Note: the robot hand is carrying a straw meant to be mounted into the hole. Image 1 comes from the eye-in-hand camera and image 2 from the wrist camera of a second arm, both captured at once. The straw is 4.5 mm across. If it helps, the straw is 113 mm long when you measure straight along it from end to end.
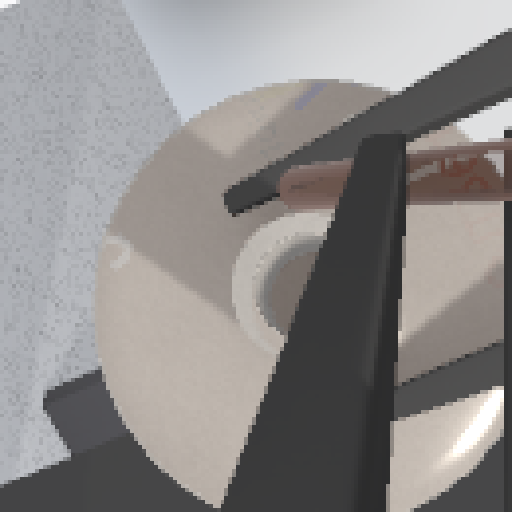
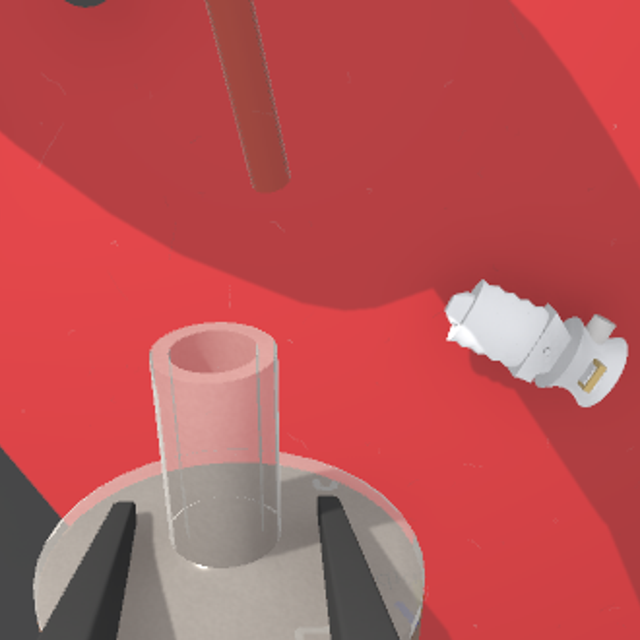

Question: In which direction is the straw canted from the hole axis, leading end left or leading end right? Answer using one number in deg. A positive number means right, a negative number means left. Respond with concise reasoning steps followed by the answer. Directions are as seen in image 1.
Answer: Leading end at (299, 188)
50 mm back along its center line: (469, 173)
If it were straight, that would be at (268, 117)
The difference has a component of 200.6 px right
At about 13.42 px/mm, that's 200.6 / 13.42 = 14.9 mm
Its tail end leans asin(14.9 / 50) = 17° that way, so its leading end points left
Final answer: -17
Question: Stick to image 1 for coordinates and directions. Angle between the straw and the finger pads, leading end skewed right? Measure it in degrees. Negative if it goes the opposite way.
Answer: -23
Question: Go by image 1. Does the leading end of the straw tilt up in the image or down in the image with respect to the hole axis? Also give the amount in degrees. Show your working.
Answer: Leading end at (299, 188)
50 mm back along its center line: (469, 173)
If it were straight, that would be at (268, 117)
The difference has a component of 51.3 px down in the image
At about 13.31 px/mm, that's 51.3 / 13.31 = 3.9 mm
Its tail end leans asin(3.9 / 50) = 4° that way, so its leading end points up in the image
Final answer: up, 4 deg
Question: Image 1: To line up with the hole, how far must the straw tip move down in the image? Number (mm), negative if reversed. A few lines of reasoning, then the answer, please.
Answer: Leading end at (299, 188), hole at (306, 286)
Gap along the axis ≈ 23.2 mm
Pushed straight in, it lands at (308, 209)
Its miss has a component of 77.4 px up in the image
Scale that way ≈ 8.72 px/mm
Offset = 77.4 / 8.72 = 8.9 mm
Final answer: 8.9
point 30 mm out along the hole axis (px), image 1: (293, 271)
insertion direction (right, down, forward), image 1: [-0.01, 0.17, 0.99]
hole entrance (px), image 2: (213, 351)
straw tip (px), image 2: (271, 181)
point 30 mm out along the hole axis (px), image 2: (197, 114)
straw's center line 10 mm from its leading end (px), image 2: (251, 98)
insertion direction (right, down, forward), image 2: [0.06, 0.81, 0.58]
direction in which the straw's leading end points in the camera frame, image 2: [0.25, 0.63, 0.74]
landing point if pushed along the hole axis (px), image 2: (274, 361)
